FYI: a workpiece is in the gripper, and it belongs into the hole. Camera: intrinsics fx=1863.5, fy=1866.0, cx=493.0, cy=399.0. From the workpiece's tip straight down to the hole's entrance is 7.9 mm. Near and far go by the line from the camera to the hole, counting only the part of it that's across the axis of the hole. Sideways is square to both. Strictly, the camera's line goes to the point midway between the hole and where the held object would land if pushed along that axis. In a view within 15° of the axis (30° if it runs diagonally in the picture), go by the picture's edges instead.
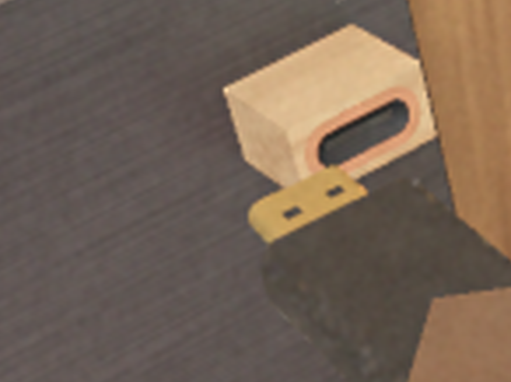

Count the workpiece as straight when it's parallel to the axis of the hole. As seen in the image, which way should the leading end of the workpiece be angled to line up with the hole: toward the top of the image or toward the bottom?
bottom
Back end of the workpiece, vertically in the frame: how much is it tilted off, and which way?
5°, down
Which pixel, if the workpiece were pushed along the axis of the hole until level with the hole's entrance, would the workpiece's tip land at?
[244, 159]
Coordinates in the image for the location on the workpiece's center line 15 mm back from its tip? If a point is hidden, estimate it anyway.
[398, 292]
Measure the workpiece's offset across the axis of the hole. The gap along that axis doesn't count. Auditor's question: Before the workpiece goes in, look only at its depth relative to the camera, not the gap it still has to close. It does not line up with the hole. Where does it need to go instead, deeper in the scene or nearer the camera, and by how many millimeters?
Deeper in the scene, 8 mm
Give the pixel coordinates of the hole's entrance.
[363, 133]
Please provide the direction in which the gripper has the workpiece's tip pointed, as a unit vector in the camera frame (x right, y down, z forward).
[-0.55, -0.52, 0.66]
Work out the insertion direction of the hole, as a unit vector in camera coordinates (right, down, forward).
[-0.58, -0.43, 0.69]
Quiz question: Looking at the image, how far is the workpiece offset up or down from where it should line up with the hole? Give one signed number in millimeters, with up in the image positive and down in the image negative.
-7 mm
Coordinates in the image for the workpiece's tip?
[295, 196]
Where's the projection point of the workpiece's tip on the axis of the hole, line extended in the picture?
[417, 167]
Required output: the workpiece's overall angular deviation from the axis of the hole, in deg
5°
